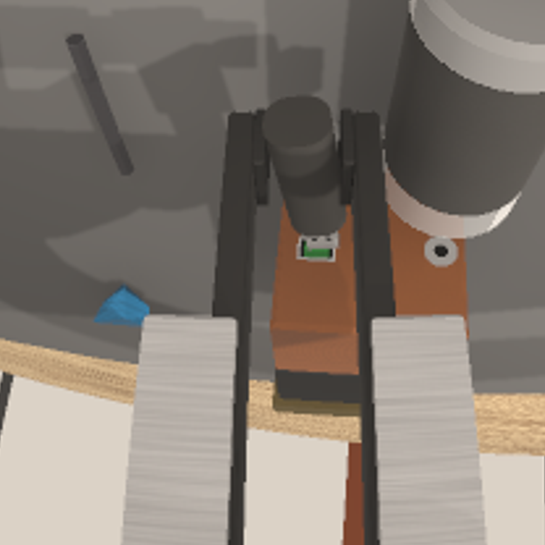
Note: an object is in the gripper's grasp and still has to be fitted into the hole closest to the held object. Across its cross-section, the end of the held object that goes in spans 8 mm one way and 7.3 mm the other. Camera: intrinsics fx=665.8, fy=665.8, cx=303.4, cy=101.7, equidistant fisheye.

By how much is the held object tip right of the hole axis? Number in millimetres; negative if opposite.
+1.7
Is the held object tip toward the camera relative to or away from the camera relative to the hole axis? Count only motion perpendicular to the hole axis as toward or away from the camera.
away
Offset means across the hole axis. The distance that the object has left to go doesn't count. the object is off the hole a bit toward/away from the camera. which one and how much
away, 1.4 mm
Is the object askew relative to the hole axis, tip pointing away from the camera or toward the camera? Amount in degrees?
0 degrees
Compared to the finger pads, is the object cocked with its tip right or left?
right
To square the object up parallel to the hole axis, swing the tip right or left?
left
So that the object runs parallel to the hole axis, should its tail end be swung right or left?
right
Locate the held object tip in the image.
(323, 236)
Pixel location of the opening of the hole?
(316, 244)
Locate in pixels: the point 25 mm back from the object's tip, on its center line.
(312, 187)
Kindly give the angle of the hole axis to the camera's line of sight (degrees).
26
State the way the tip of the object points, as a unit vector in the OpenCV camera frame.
[0.13, 0.62, 0.77]
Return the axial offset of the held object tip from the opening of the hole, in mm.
2.1
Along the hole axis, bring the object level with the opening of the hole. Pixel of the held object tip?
(323, 240)
